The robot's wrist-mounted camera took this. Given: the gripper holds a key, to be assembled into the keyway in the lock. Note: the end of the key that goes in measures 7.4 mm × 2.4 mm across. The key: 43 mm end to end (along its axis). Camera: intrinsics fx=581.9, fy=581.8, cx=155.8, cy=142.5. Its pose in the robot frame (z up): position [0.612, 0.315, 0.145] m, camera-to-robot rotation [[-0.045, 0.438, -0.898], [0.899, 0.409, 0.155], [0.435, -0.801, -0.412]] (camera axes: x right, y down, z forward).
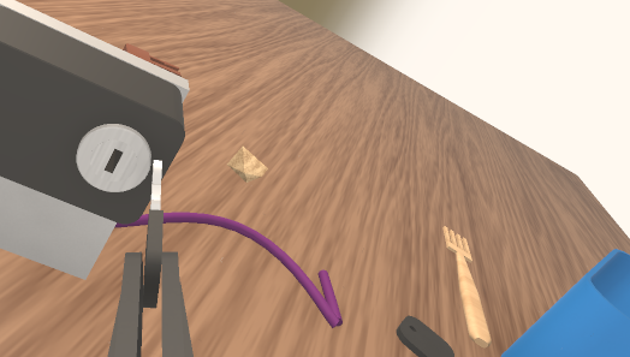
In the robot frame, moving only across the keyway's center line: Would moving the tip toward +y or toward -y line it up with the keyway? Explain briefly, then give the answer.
Move to the right ≈ -12.4 mm, along [-0.04, 0.93, 0.36]
Move away from the viewer ≈ 0.8 mm, along [-0.02, 0.36, -0.93]
y: -12.4 × 0.93 + 0.8 × 0.36 = -11.2 mm
So: -y
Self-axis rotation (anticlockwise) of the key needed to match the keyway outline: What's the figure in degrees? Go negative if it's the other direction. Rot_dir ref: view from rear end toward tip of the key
-22
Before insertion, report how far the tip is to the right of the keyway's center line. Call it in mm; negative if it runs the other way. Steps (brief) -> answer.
Tip at (157, 162), keyway at (113, 161)
Gap along the axis ≈ 0.4 mm
Pushed straight in, it lands at (157, 162)
Its miss has a component of 43.8 px to the right
Scale that way ≈ 3.54 px/mm
Offset = 43.8 / 3.54 = 12.4 mm
So: 12.4
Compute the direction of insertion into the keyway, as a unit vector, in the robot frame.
[-1.00, -0.04, 0.00]
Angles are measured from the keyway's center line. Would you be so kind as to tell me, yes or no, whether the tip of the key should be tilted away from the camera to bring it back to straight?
Yes
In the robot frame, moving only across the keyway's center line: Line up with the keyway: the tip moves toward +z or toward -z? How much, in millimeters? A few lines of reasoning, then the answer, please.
Move to the right ≈ -12.4 mm, along [-0.04, 0.93, 0.36]
Move away from the viewer ≈ 0.8 mm, along [-0.02, 0.36, -0.93]
z: -12.4 × 0.36 + 0.8 × -0.93 = -5.2 mm
So: -z, 5.2 mm
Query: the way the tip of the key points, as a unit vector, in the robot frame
[-0.96, -0.12, 0.24]
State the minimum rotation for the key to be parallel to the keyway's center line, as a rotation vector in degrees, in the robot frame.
[1, -14, -5]
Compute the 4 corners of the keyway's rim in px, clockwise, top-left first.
(114, 148), (123, 152), (112, 173), (103, 170)
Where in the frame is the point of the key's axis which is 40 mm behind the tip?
(151, 282)
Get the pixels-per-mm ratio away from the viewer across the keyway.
3.1
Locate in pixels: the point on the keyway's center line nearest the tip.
(113, 161)
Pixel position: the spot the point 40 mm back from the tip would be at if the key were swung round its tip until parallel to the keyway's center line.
(156, 250)
